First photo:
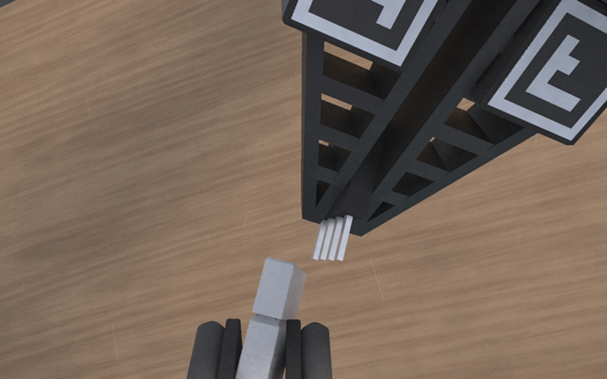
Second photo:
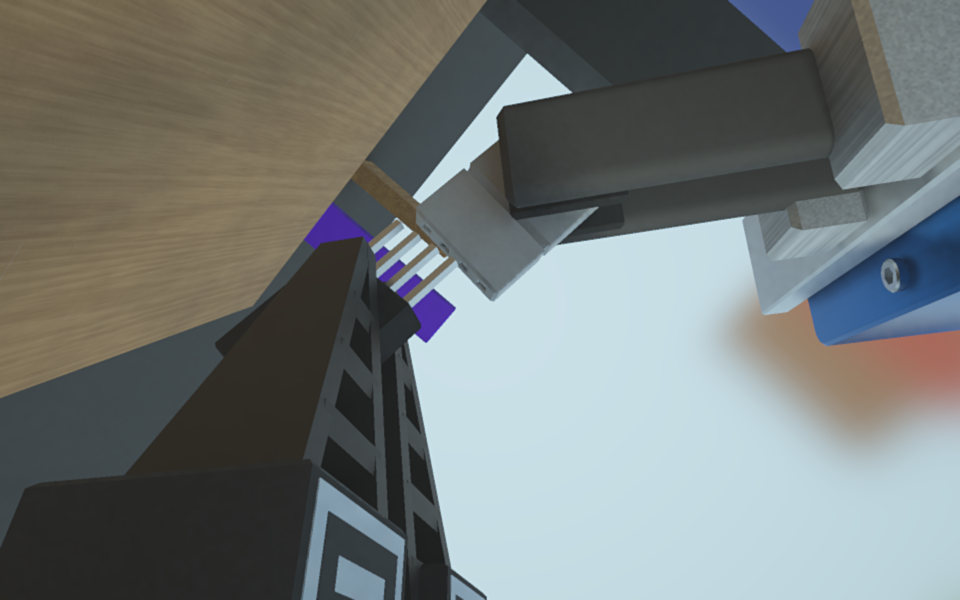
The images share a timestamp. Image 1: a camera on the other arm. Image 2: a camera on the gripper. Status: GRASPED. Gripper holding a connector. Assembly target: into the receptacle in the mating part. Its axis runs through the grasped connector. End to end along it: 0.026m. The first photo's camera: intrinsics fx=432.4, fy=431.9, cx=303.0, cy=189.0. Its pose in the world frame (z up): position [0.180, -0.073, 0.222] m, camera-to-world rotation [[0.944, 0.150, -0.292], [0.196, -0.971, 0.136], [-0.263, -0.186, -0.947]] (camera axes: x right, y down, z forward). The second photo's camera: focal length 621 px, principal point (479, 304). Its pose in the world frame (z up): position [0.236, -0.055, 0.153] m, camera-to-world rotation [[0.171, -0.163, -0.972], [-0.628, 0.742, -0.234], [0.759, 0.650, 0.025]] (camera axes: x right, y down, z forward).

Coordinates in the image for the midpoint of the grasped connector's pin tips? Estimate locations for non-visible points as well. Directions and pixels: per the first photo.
(325, 259)
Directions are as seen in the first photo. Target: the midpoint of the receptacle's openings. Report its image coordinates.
(288, 265)
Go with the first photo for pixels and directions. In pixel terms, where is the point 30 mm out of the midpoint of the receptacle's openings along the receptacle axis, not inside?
(325, 112)
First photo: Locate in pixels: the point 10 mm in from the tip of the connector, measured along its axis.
(338, 206)
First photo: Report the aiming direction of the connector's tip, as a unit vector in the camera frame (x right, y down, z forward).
[-0.25, 0.94, -0.24]
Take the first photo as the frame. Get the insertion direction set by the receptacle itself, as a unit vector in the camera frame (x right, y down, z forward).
[-0.23, 0.94, -0.26]
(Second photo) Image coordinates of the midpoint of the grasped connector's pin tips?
(426, 241)
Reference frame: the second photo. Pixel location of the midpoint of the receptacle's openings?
(453, 256)
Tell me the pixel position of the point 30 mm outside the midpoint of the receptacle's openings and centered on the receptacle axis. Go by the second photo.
(267, 416)
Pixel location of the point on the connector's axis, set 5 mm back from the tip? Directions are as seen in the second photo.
(395, 268)
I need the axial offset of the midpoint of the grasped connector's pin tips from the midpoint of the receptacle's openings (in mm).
2.7 mm
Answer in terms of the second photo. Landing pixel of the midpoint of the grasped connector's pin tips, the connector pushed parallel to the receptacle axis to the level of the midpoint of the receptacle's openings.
(442, 227)
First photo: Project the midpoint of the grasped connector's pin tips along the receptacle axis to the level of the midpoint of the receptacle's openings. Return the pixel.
(322, 274)
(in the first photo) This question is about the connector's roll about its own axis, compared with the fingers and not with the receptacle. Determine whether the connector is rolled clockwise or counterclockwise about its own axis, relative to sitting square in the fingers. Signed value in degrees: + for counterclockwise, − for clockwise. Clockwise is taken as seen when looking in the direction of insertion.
3
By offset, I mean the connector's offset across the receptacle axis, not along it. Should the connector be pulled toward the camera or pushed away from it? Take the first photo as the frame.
pulled
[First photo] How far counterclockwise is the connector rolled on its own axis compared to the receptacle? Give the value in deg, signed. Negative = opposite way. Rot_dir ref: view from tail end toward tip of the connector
30
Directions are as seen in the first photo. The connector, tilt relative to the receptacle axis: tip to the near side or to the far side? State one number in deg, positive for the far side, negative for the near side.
1
